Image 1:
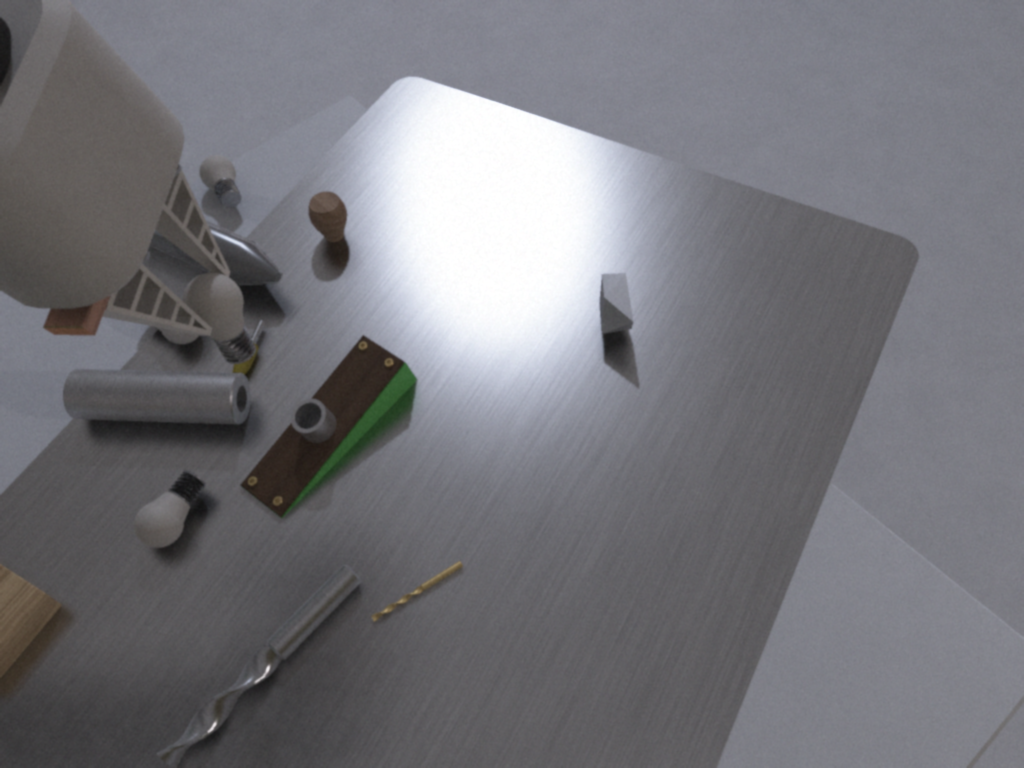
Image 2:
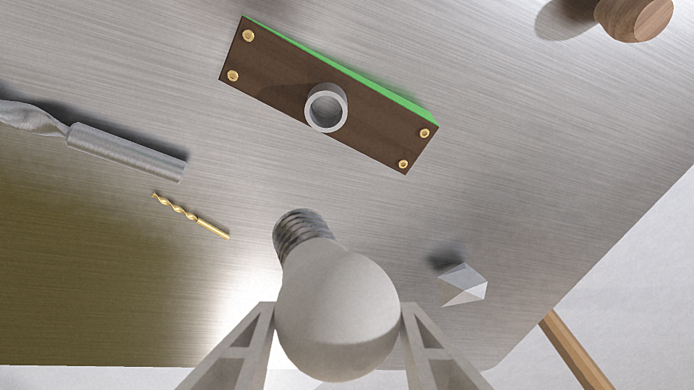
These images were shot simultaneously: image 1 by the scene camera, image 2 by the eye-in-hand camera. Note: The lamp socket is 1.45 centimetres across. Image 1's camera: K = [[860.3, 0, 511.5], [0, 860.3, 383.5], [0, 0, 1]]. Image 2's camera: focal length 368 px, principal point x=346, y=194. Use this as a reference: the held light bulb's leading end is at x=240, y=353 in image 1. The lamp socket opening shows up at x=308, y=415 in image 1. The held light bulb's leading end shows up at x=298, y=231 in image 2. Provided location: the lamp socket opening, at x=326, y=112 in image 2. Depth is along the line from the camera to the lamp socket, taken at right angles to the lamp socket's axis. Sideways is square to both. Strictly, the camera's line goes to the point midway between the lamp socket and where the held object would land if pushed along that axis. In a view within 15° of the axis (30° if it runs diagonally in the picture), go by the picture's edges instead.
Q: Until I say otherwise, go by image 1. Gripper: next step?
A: Swing the held light bulb's tail end 15.1 degrees down in the image and 13.7 degrees toward the camera, pivoting on its leading end. Move the held light bulb 0.5 mm up in the image and 5.8 mm away from the camera. Then slide it straight in.
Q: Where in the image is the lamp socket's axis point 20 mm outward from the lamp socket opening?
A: x=292, y=400
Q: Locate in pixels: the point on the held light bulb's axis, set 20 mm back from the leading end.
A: x=221, y=318
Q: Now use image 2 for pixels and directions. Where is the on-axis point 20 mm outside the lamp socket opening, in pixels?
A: x=324, y=128
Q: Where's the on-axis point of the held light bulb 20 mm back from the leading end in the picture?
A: x=323, y=282
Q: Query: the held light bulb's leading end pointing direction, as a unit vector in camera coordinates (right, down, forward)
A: [-0.36, -0.44, 0.83]
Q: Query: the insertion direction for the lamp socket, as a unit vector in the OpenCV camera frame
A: [-0.01, -0.50, 0.87]
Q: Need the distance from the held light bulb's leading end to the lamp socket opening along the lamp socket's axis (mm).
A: 82.2 mm
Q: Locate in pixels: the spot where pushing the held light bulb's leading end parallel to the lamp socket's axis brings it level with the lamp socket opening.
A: x=317, y=122
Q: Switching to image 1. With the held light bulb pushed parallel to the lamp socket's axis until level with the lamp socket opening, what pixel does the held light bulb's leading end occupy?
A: x=314, y=423
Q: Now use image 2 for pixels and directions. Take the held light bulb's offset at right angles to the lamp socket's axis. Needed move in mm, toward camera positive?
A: 5.0 mm
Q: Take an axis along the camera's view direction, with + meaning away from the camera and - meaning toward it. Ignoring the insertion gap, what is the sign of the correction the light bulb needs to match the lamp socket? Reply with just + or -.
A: -
